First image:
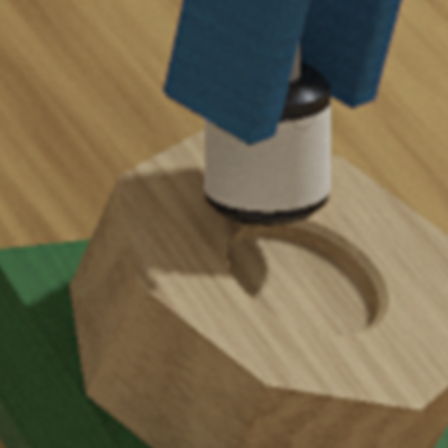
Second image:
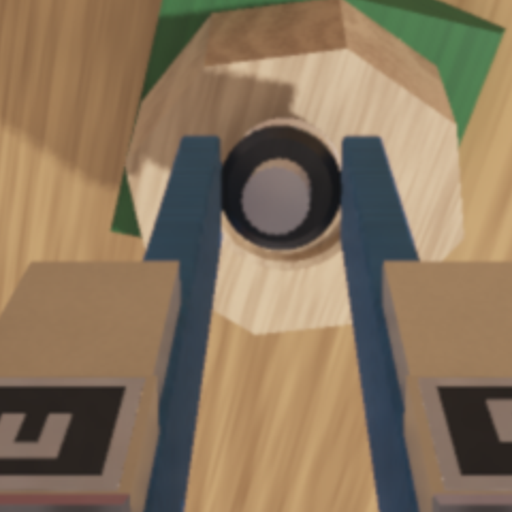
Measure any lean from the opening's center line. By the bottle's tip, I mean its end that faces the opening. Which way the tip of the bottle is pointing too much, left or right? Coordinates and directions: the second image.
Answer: It points too much to the right.
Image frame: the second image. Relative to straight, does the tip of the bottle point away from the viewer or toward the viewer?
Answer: away
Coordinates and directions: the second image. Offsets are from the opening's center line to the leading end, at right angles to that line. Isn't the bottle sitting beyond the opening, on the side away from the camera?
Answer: No
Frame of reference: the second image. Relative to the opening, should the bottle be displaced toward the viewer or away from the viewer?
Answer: Away from the viewer
